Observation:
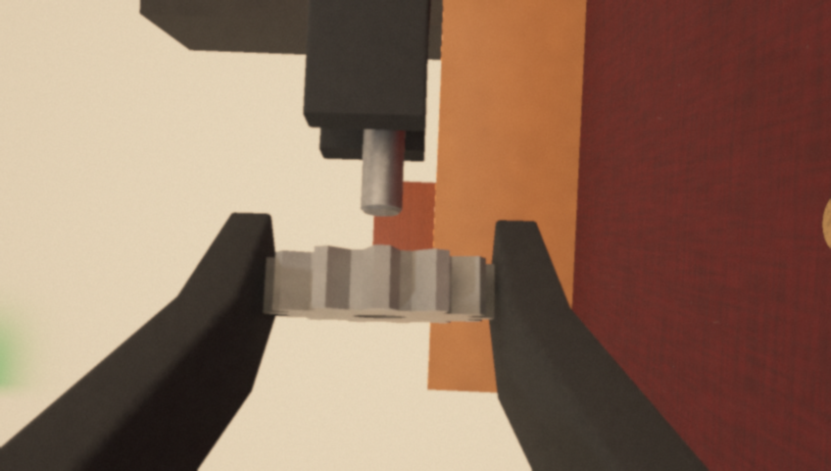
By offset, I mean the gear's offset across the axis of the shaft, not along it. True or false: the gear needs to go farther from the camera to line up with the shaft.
False
